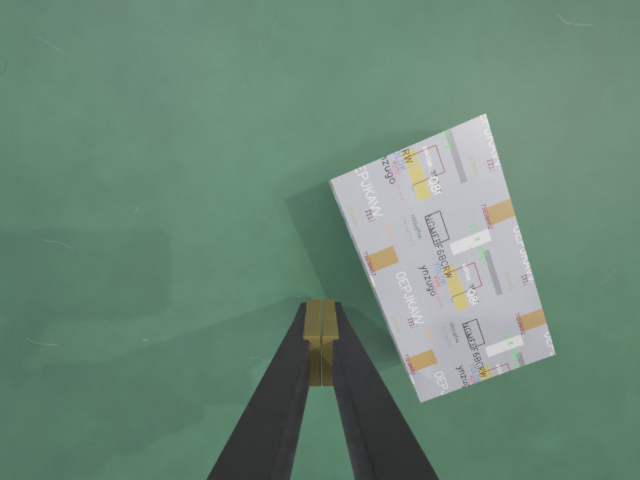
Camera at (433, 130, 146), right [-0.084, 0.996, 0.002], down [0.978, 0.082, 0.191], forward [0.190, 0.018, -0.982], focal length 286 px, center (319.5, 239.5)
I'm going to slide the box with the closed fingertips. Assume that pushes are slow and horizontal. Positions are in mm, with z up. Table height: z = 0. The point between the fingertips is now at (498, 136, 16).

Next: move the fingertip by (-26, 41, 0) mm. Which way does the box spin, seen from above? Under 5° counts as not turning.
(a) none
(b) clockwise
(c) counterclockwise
a

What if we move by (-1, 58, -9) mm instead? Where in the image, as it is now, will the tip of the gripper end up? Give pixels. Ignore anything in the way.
(430, 318)
